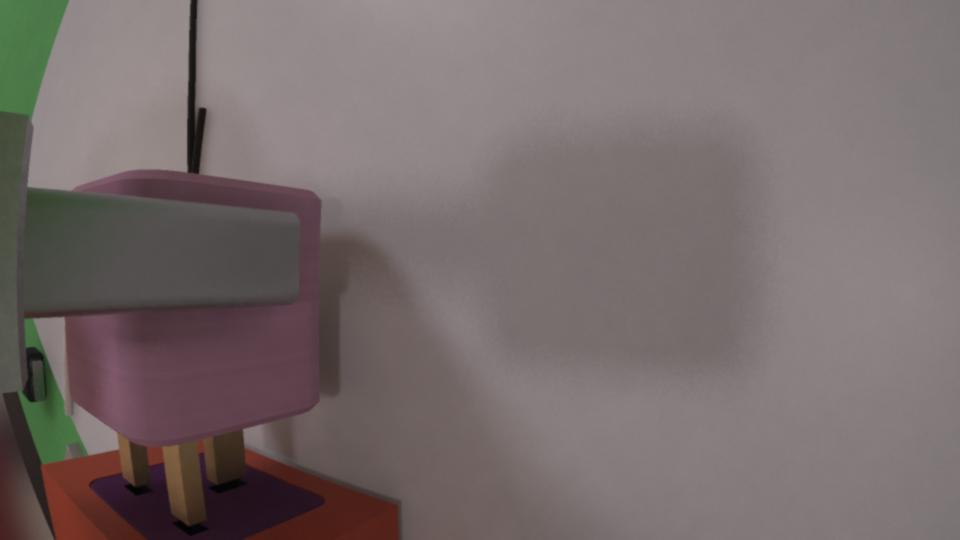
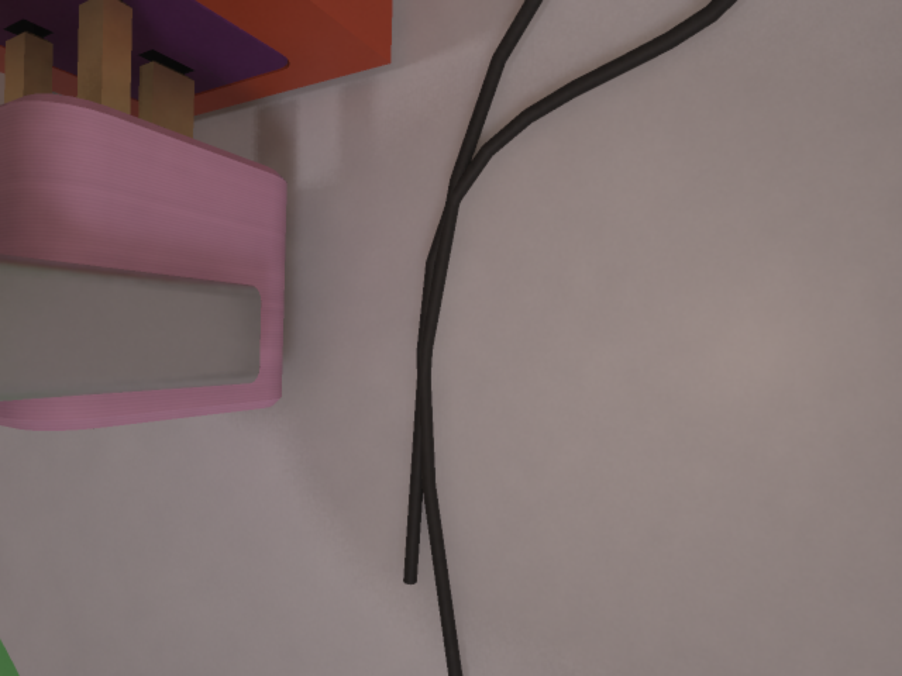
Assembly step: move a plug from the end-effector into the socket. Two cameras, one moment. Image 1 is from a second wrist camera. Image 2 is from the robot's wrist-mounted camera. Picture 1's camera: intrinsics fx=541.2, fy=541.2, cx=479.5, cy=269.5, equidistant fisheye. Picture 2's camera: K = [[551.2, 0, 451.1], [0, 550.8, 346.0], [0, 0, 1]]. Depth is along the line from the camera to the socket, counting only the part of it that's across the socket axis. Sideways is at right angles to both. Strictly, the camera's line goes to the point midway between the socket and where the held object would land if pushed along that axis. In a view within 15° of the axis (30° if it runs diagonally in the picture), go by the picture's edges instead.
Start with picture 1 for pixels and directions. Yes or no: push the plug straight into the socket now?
Yes. It's lined up and straight, so guide it straight in.
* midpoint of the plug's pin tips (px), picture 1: [199, 487]
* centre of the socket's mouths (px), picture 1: [200, 494]
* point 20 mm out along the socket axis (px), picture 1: [191, 402]
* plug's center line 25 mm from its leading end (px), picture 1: [188, 371]
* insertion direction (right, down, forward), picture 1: [-0.03, 1.00, 0.01]
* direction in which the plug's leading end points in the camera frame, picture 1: [-0.03, 1.00, 0.01]
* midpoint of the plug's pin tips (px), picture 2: [126, 51]
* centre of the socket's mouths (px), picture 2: [125, 43]
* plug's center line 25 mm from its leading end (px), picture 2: [123, 199]
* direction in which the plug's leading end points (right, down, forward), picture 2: [0.03, -1.00, -0.01]
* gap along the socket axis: 1.5 mm
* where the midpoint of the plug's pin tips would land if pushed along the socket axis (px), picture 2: [126, 43]
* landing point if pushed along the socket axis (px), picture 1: [200, 494]
